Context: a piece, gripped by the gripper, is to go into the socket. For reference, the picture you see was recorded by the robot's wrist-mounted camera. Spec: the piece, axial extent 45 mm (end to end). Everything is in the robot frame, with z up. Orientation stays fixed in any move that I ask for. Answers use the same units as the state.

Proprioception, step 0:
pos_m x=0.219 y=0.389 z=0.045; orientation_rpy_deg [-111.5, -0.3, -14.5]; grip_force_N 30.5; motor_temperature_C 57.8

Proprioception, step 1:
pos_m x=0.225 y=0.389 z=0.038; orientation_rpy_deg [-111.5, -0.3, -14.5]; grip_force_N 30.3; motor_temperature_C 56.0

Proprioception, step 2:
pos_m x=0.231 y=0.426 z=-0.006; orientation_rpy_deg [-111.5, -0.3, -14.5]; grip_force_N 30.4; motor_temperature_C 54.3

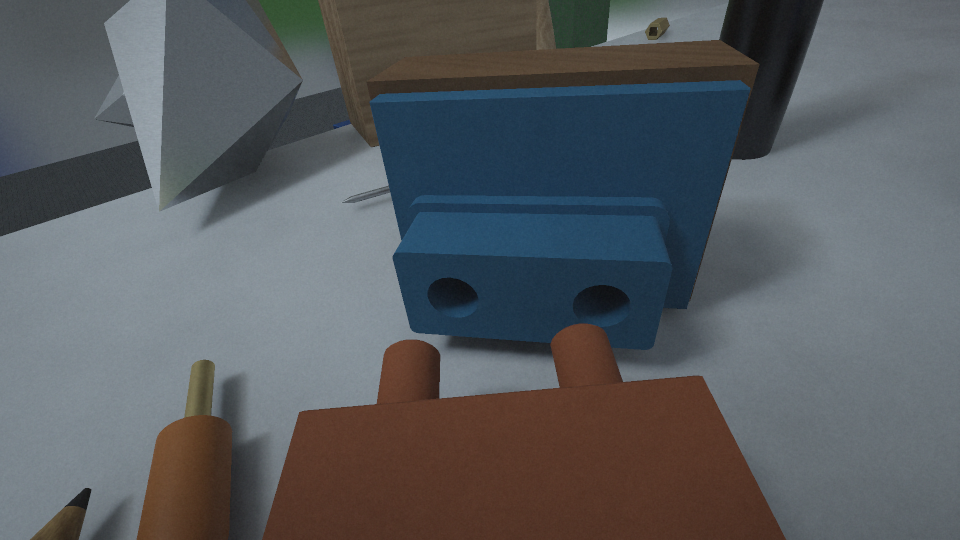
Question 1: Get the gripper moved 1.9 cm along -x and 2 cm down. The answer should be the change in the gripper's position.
x=-0.019 y=0.000 z=-0.020
